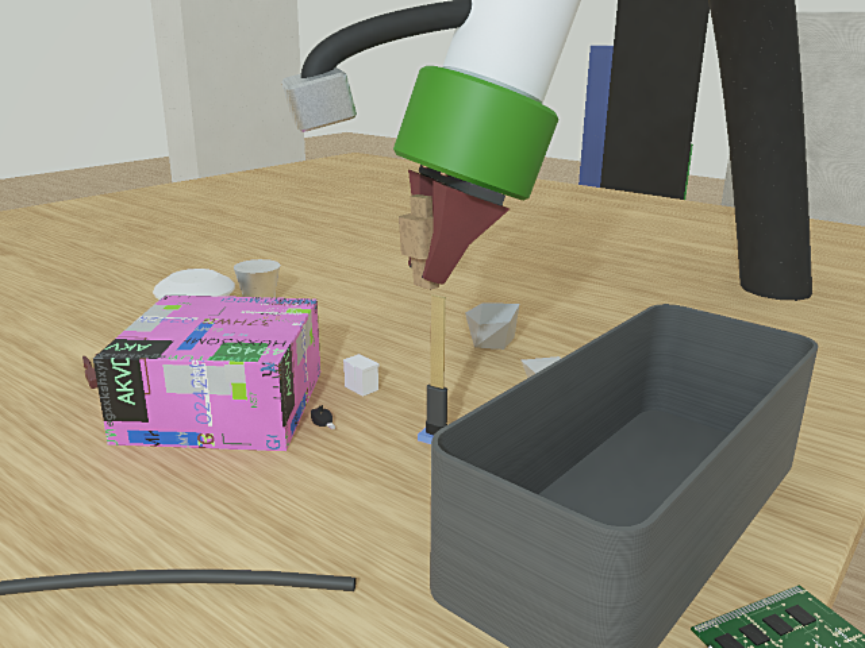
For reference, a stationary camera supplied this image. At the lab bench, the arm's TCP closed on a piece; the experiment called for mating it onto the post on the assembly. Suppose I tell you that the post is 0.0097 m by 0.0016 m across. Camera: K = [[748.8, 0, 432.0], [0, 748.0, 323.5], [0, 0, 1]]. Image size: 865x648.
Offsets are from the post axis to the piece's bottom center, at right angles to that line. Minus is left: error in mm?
-7 mm
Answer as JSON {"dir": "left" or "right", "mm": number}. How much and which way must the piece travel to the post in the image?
{"dir": "right", "mm": 7}
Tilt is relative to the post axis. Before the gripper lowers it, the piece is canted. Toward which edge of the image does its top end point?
Left
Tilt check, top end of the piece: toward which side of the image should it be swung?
Right
